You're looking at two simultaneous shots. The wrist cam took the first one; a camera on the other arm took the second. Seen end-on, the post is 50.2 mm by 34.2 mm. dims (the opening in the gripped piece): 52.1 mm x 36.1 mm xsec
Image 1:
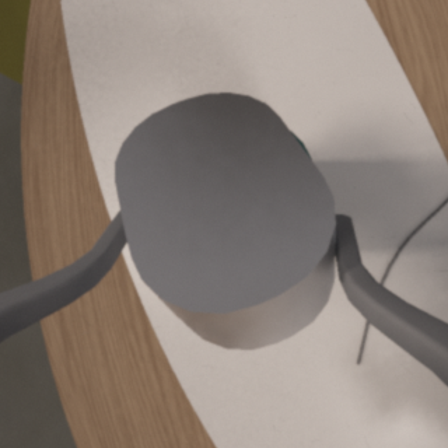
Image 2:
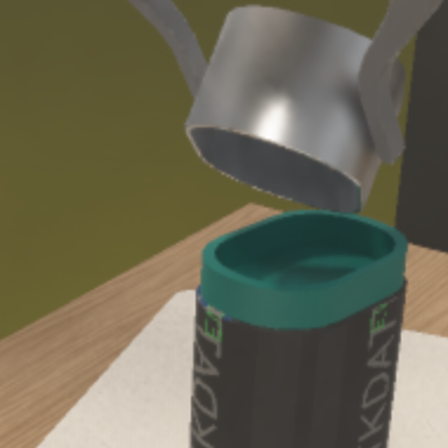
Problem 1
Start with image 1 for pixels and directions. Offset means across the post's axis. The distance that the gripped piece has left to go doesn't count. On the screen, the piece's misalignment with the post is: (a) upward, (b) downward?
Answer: (b) downward
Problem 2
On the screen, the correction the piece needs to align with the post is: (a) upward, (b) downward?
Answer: (a) upward
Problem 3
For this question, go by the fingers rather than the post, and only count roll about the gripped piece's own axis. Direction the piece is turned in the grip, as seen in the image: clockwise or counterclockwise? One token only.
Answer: counterclockwise
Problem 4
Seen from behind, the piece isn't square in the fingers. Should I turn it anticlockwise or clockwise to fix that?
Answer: clockwise
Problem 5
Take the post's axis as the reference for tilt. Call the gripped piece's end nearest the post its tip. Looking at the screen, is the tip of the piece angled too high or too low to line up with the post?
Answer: Too low
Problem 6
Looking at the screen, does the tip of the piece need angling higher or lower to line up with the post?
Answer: Higher
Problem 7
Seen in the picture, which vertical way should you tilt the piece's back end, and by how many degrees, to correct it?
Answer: Down, 34°
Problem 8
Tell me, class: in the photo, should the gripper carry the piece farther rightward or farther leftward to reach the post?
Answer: It should carry it farther rightward.
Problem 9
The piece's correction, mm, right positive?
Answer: 2.6 mm
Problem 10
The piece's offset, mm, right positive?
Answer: -2.6 mm
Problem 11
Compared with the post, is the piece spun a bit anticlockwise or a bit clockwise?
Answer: anticlockwise
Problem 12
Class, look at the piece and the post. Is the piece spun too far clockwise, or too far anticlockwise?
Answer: anticlockwise
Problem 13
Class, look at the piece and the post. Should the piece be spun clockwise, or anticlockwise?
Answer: clockwise
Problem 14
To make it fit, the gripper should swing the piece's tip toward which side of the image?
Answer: Left
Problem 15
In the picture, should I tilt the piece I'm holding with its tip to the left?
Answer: Yes
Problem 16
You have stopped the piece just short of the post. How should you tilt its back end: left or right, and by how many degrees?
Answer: Right, 4°
